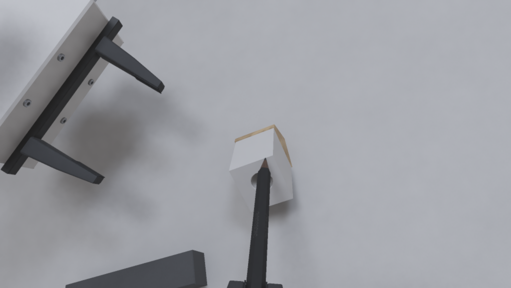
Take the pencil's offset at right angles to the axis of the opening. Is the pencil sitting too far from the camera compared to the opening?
No
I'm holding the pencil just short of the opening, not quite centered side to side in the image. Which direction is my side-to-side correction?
Leftward.
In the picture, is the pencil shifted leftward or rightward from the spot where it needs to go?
It's shifted rightward.
